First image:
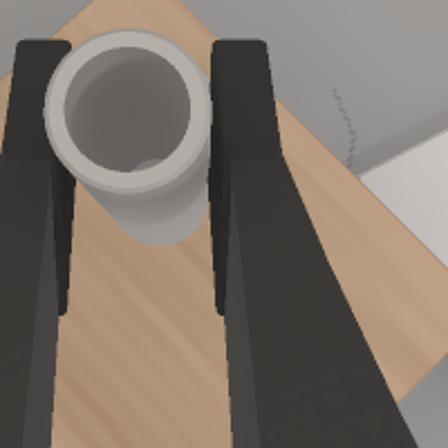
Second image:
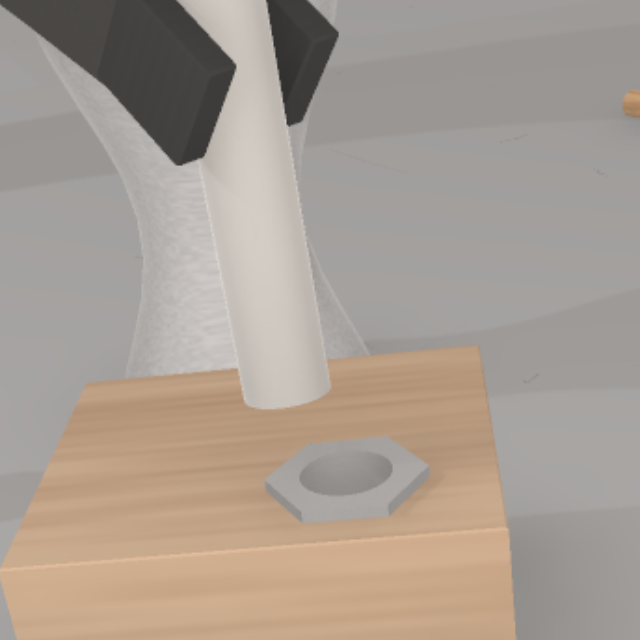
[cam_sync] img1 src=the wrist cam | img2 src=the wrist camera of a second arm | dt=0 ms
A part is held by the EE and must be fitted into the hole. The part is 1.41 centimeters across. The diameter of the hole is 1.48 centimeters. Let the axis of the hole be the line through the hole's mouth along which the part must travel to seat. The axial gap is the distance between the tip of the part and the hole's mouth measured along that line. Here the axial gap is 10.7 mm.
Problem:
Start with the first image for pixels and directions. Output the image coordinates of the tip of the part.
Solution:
(159, 195)

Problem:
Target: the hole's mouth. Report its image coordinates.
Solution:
(161, 133)

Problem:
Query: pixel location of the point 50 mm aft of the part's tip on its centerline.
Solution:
(142, 149)

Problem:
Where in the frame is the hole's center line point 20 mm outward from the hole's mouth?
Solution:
(163, 97)

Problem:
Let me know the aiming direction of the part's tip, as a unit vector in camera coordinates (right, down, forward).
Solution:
[0.05, 0.18, 0.98]

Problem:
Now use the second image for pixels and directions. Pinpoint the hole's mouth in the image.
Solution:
(346, 472)

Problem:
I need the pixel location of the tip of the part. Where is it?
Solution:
(287, 393)

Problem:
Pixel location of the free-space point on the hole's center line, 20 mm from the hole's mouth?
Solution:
(331, 356)

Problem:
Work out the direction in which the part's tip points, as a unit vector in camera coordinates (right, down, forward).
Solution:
[0.17, 0.92, 0.36]

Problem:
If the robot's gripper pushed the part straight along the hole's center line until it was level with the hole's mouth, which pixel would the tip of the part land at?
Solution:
(296, 452)

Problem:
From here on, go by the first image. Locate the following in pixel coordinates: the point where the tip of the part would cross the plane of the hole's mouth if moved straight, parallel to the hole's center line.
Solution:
(158, 210)

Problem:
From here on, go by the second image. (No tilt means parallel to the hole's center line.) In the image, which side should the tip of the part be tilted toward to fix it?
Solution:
Left

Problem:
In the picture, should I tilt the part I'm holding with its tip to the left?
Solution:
Yes

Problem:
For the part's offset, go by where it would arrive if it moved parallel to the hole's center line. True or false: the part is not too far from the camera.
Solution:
False

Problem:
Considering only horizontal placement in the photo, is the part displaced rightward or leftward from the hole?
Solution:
It's displaced leftward.

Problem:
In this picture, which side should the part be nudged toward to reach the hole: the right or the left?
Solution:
It should be nudged toward the right.

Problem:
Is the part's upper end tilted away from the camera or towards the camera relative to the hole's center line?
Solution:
Away

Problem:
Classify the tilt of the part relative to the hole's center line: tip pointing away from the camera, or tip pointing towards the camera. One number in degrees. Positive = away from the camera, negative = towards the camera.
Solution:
-6

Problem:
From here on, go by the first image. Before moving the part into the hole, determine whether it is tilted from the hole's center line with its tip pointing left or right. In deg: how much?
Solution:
Right, 3°

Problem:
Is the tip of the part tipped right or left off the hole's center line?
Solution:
Right
